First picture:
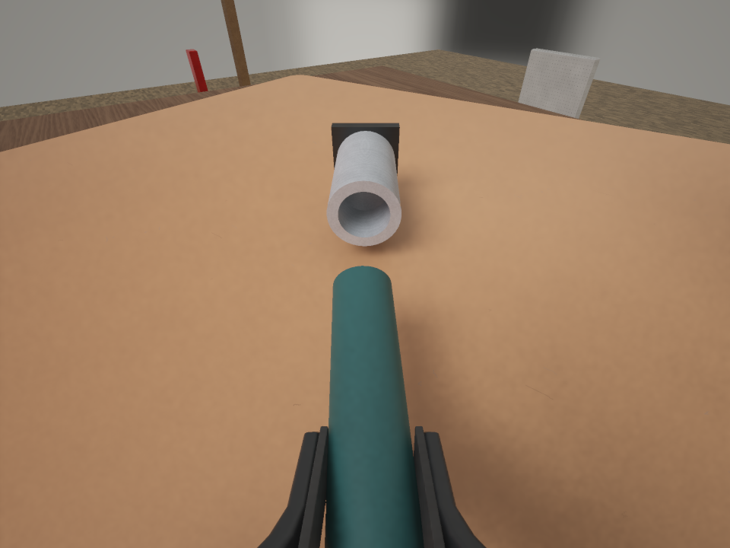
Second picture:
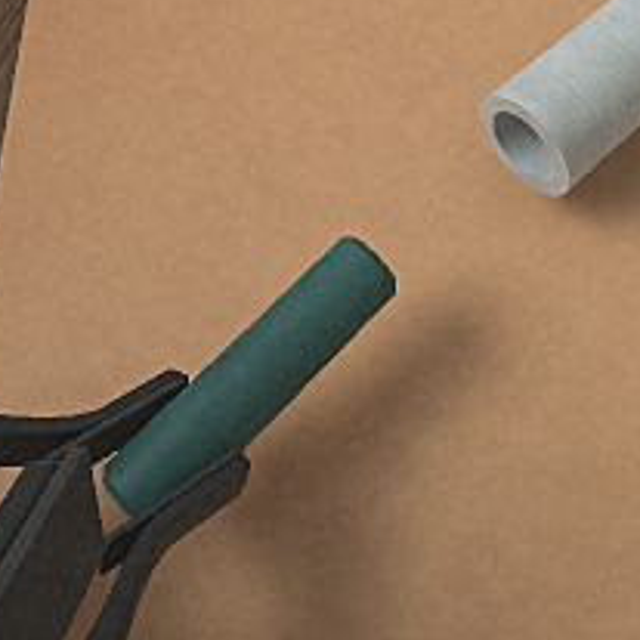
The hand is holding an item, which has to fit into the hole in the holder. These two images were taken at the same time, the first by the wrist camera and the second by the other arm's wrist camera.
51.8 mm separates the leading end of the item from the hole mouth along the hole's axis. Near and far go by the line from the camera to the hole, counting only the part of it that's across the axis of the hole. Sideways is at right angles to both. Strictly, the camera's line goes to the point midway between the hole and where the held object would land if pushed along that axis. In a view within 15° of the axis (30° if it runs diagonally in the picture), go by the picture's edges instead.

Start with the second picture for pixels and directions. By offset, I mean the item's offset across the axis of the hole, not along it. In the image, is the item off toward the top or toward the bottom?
Top

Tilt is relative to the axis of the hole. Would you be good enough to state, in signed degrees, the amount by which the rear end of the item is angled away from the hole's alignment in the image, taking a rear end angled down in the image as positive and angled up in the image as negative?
+5°

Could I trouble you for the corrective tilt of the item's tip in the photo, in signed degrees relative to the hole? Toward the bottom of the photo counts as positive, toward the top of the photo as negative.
+5°

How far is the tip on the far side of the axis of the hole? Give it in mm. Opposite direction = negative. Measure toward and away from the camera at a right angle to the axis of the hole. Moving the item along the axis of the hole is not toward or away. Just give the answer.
-6.5

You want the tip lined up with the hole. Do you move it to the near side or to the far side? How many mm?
6.5 mm to the far side

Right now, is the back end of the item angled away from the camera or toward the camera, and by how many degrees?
Away from the camera, 3 degrees

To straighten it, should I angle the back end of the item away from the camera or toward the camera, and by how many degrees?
Toward the camera, 3 degrees

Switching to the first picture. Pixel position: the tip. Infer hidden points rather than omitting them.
(362, 282)

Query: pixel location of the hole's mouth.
(364, 215)

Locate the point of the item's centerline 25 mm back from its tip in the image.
(365, 351)

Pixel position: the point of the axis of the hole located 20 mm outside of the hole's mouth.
(363, 242)

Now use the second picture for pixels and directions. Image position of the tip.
(374, 260)

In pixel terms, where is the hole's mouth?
(523, 147)

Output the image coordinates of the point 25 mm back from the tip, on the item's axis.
(293, 339)

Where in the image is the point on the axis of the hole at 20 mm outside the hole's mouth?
(469, 192)

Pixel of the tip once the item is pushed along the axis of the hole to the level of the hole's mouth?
(525, 133)

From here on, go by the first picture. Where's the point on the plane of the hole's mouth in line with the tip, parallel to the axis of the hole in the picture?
(364, 201)

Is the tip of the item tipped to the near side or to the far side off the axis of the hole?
Near side

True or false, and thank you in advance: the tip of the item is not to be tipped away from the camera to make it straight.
False
